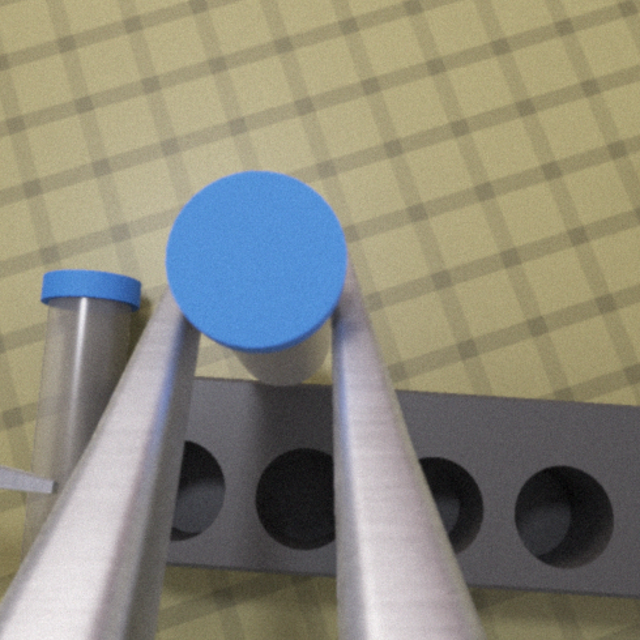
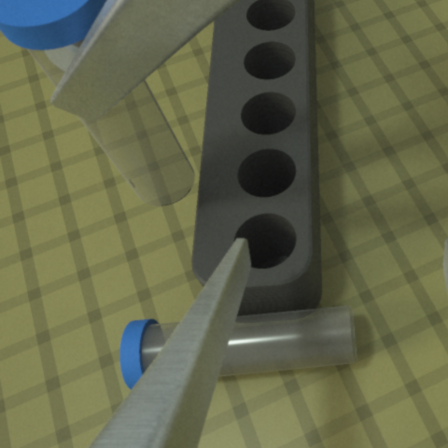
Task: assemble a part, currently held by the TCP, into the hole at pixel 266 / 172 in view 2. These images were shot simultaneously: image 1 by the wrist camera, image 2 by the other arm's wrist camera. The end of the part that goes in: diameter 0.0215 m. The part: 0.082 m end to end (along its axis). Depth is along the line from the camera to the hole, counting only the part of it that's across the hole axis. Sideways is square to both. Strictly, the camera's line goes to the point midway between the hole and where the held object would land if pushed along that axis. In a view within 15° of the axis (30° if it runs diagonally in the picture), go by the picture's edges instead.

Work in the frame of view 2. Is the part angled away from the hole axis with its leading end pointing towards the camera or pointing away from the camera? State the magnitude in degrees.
1 degree away
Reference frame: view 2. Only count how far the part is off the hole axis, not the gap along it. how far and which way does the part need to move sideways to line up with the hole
34.8 mm right
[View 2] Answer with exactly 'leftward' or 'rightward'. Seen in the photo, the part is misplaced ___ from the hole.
leftward
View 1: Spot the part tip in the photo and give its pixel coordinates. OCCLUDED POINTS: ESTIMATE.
(282, 339)
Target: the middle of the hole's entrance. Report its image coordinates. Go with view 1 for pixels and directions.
(304, 498)
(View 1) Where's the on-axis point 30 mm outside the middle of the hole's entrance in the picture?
(303, 501)
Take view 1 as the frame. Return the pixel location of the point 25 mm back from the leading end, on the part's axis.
(277, 321)
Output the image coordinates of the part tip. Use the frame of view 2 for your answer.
(165, 182)
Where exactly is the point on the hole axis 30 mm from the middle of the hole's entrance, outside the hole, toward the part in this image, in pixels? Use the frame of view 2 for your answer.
(249, 121)
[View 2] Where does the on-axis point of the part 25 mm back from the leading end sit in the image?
(138, 139)
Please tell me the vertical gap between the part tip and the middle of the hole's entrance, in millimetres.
8.5
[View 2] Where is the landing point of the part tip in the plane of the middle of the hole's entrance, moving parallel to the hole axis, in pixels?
(173, 194)
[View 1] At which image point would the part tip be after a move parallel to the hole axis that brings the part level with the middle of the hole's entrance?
(284, 344)
